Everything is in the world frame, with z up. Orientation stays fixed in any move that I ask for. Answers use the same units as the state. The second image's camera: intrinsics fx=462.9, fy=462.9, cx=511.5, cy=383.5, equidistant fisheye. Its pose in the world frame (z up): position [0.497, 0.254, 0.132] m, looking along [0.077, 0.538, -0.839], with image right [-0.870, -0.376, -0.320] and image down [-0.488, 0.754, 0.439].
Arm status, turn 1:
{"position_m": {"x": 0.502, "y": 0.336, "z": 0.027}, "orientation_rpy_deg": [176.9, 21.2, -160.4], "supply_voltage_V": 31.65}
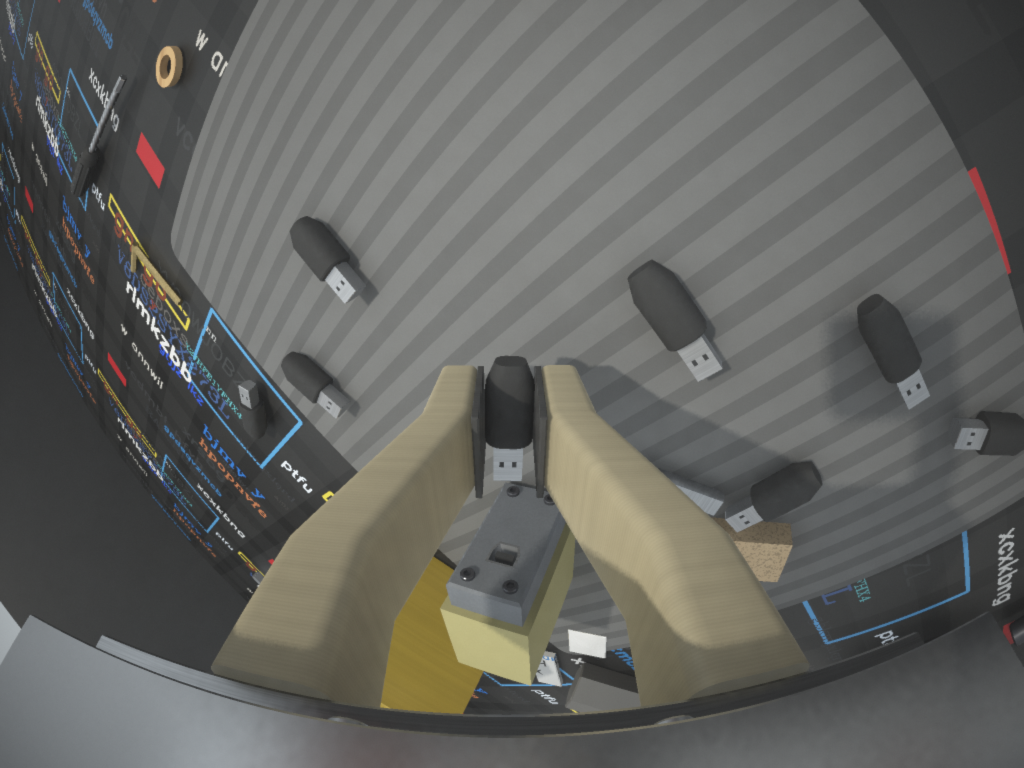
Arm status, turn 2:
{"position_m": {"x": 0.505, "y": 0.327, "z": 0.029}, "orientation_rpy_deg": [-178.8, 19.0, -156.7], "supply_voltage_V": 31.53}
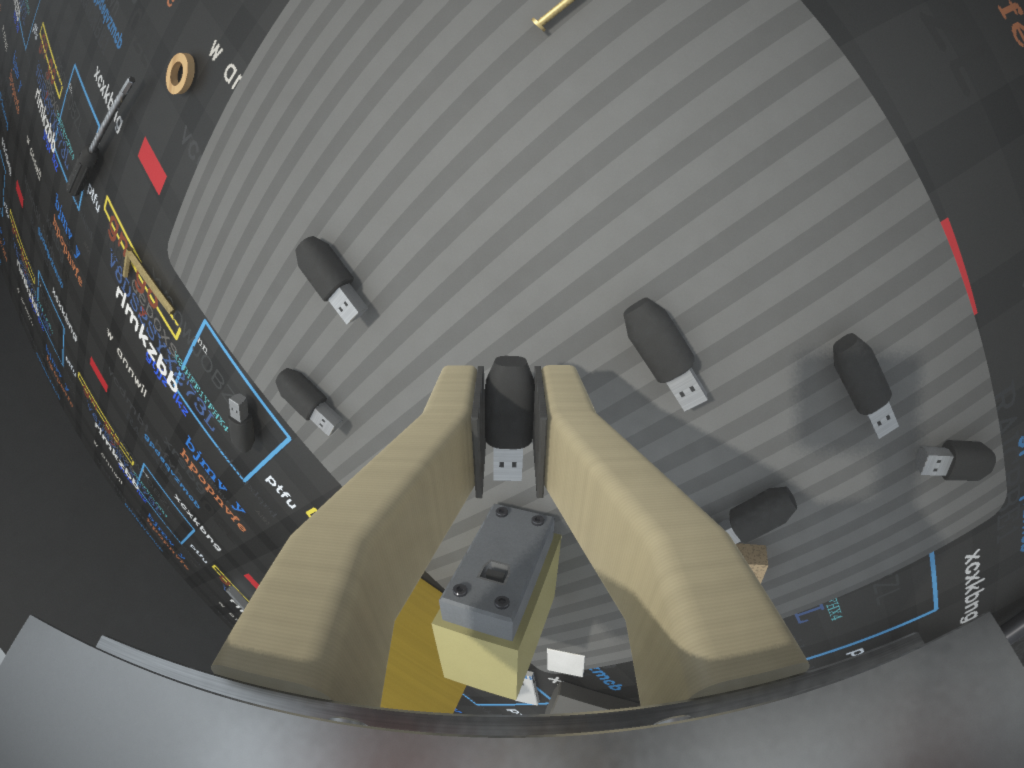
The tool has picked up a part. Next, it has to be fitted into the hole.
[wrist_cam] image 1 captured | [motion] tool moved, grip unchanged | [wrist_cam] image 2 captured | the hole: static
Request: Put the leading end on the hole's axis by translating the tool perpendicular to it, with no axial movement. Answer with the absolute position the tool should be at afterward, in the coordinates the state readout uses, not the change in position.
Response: {"x": 0.508, "y": 0.328, "z": 0.032}
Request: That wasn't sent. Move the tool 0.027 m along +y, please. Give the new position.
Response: {"x": 0.505, "y": 0.354, "z": 0.029}
